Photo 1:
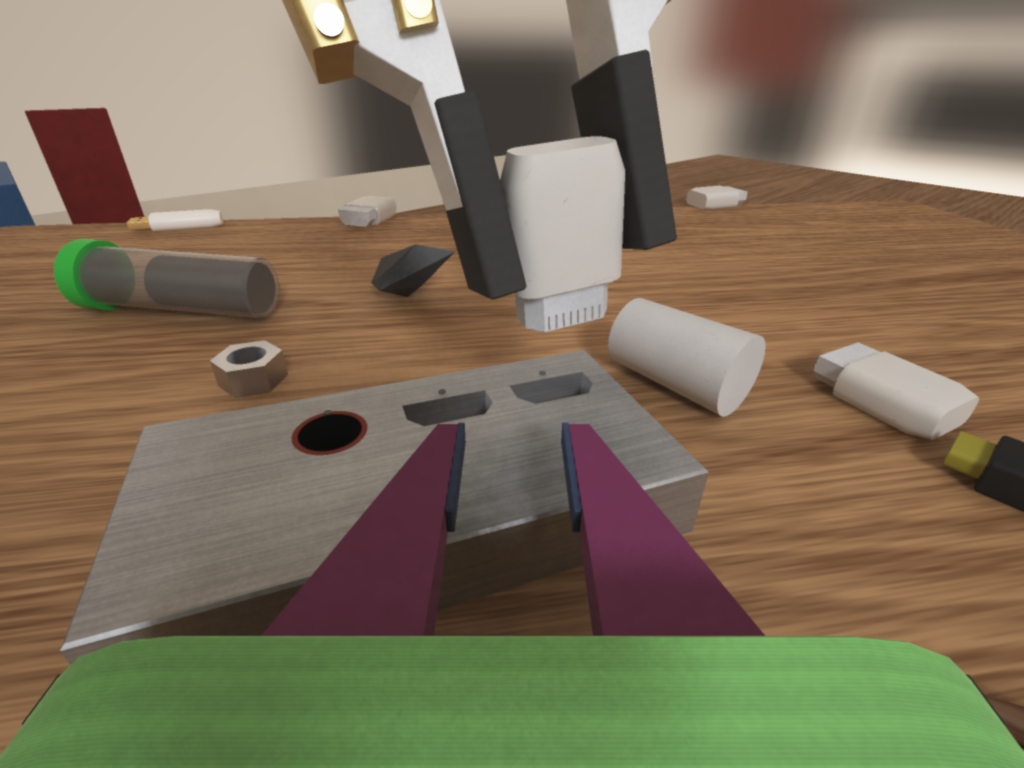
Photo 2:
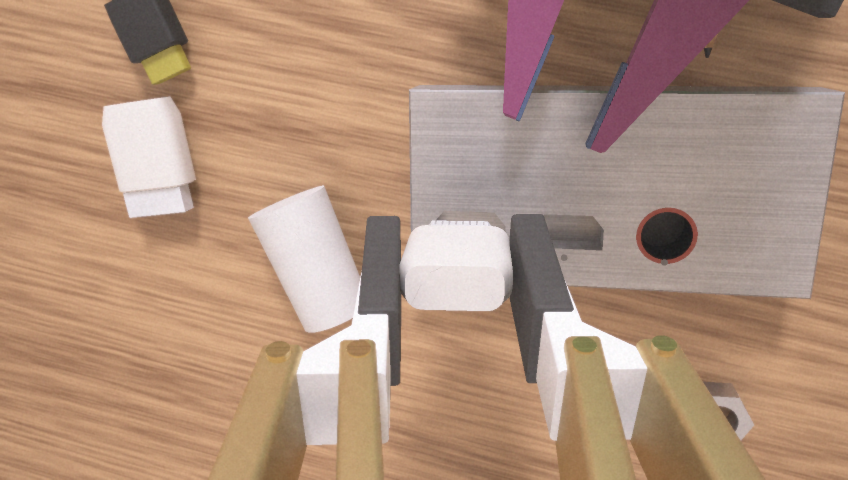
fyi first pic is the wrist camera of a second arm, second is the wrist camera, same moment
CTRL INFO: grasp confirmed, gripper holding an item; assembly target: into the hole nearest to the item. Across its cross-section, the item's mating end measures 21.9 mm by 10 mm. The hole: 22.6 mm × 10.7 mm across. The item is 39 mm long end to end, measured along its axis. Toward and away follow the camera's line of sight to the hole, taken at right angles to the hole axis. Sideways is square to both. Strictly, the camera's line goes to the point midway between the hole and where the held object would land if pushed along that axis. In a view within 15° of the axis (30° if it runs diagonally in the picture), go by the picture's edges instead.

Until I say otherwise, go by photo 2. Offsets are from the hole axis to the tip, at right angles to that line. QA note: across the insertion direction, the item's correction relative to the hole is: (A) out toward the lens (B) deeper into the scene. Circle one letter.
B
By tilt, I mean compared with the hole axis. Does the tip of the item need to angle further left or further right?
Further right
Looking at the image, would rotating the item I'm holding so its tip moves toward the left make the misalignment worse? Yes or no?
Yes
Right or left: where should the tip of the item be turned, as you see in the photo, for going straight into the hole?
right
